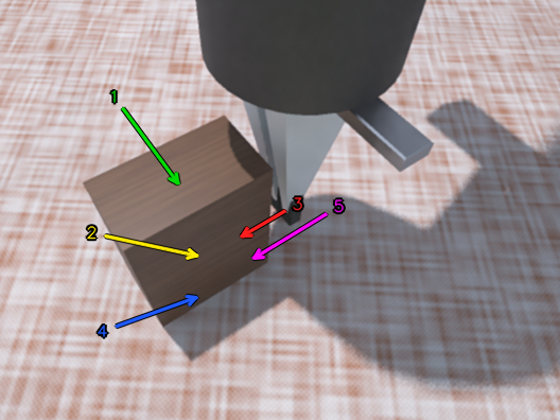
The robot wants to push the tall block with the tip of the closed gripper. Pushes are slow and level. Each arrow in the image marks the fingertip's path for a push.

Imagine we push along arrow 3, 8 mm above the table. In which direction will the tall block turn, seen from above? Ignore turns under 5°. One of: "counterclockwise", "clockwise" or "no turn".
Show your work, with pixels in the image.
The push goes from (284, 211) to (242, 236).
In the image, it goes mostly left.
The center of mass is at (191, 229). Projected to the push's height, it's at (198, 260).
The push's line passes through the center of mass.
Pushing left, through the center of mass, slides it with almost no turn.
Answer: no turn
